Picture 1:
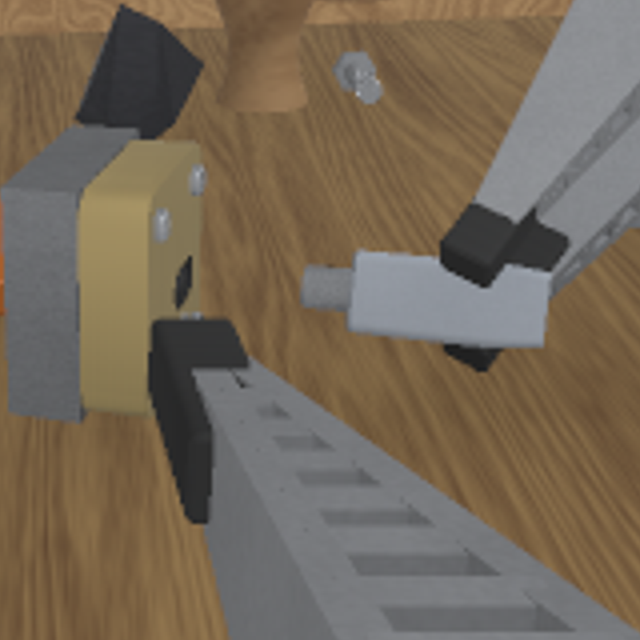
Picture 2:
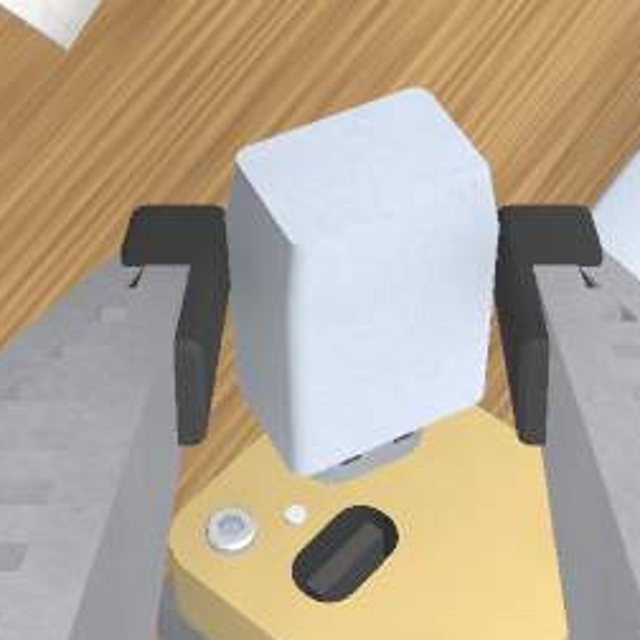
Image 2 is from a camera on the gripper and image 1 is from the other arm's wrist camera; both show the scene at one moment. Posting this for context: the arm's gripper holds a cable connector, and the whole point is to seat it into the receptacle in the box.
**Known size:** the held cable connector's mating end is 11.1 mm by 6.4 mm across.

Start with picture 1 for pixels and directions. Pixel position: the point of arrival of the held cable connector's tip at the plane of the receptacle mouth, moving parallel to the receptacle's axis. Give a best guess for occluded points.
(183, 274)
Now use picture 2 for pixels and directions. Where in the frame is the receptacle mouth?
(345, 553)
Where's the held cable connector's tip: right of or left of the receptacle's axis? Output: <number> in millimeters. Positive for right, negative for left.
+1.3
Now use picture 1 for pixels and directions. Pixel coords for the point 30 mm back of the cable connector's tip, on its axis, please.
(518, 307)
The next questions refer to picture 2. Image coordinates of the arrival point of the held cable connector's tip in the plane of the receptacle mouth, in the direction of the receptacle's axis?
(358, 561)
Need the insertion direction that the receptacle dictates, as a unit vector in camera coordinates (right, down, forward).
[0.00, 0.68, 0.73]
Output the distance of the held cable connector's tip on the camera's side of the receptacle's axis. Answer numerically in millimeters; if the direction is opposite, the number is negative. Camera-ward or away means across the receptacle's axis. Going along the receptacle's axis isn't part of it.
+0.9
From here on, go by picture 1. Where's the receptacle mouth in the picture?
(183, 283)
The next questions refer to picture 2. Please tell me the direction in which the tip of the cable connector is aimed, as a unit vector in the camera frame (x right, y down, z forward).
[-0.01, 0.69, 0.73]
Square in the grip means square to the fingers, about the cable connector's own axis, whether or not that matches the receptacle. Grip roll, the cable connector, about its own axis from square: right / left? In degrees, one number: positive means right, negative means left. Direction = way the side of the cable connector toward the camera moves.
+28
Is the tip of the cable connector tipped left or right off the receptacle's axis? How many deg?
0 degrees
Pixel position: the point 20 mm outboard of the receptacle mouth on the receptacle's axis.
(344, 426)
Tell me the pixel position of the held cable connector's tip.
(359, 442)
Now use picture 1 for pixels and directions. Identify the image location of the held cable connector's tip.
(307, 286)
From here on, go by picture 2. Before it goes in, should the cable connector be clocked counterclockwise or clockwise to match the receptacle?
counterclockwise
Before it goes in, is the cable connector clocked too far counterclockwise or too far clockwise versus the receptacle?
clockwise
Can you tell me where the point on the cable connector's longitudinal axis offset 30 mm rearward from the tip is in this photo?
(362, 199)
